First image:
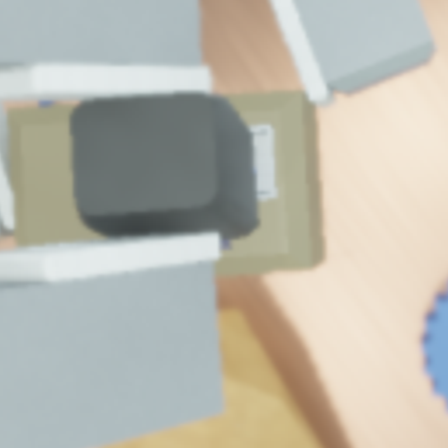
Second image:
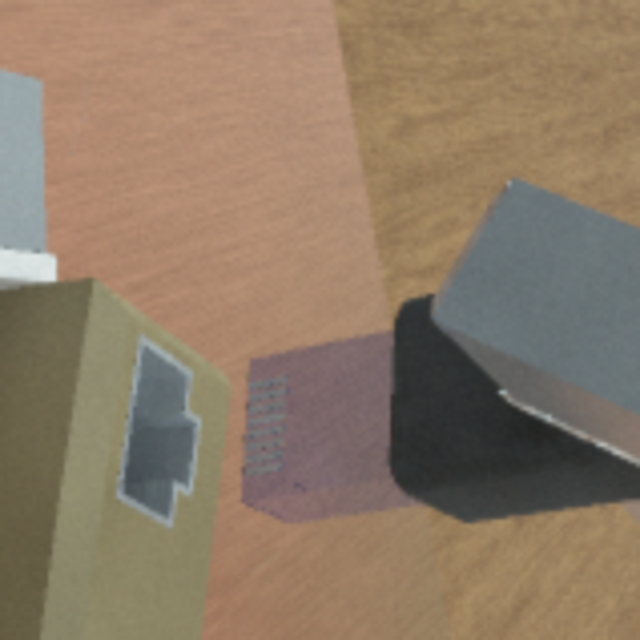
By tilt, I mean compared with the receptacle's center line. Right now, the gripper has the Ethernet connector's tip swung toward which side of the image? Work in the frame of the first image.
Left
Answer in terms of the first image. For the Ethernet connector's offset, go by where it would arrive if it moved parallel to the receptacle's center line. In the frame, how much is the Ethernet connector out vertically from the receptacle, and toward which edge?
3.9 mm, toward the bottom edge
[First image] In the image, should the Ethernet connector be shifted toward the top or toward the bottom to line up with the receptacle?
Toward the top
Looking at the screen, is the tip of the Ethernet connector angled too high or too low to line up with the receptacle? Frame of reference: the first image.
Too low
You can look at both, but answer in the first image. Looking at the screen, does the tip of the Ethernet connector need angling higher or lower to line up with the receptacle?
Higher
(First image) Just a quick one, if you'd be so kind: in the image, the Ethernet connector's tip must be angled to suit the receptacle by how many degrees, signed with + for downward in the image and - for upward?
-9°
